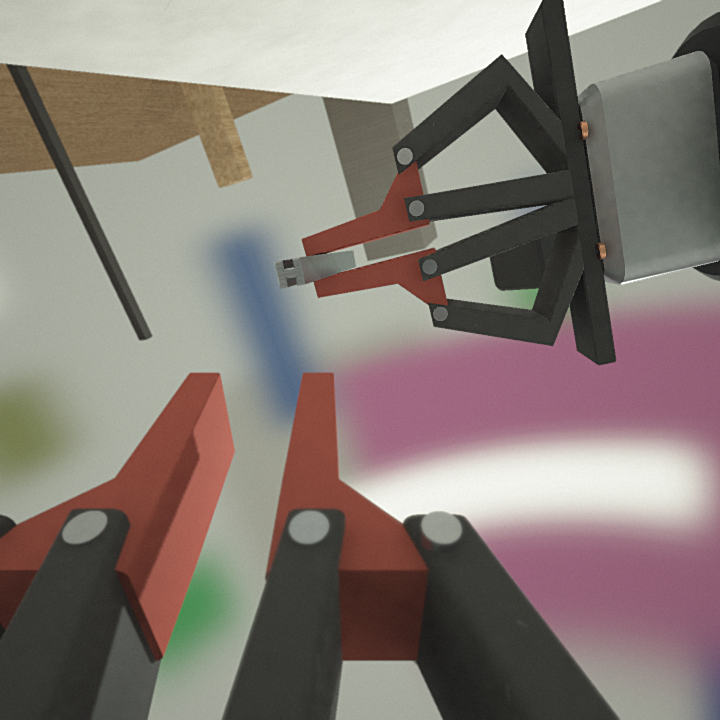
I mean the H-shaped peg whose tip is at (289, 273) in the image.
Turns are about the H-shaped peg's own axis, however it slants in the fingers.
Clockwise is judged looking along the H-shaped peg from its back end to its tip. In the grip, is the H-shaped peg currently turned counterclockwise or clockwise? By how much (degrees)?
Counterclockwise, 5 degrees
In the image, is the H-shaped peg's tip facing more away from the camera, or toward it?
Toward
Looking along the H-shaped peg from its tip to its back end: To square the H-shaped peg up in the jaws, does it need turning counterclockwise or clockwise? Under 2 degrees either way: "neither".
Counterclockwise
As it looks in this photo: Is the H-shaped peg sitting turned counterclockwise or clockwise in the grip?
Clockwise
